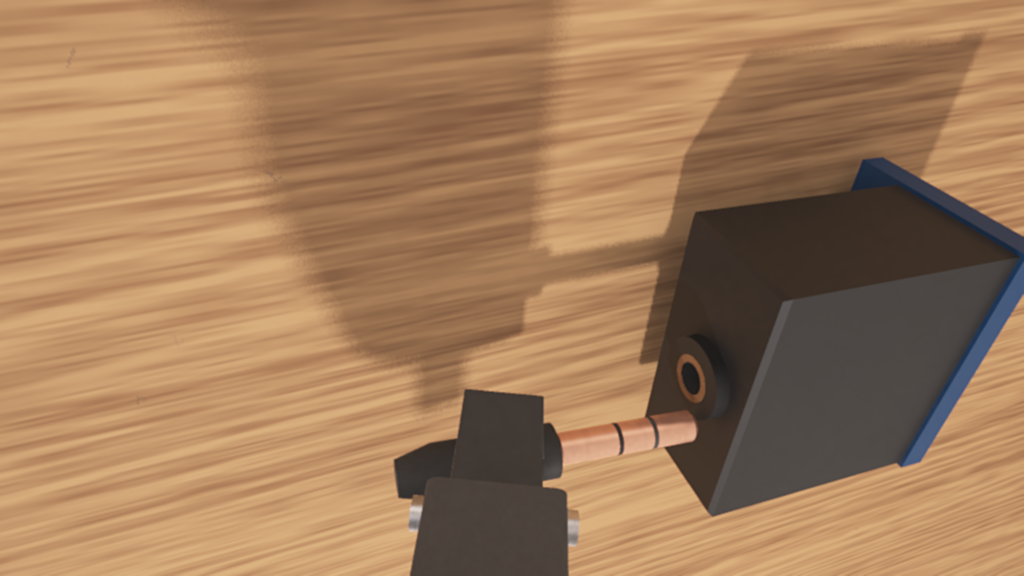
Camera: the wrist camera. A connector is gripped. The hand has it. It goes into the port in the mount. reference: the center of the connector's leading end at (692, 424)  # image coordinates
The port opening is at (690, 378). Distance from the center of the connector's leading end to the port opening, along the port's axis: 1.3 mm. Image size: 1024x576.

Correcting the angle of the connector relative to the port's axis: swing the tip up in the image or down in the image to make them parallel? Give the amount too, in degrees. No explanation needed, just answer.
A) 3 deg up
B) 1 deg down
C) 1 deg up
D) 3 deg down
A

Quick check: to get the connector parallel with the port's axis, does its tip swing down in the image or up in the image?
up

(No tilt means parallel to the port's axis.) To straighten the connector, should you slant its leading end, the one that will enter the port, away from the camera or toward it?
away
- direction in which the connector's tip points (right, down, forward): [0.96, -0.11, 0.25]
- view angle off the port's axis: 60 deg
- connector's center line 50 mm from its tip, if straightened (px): (456, 482)
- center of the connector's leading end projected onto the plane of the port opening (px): (697, 423)
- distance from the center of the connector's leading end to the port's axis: 9.4 mm
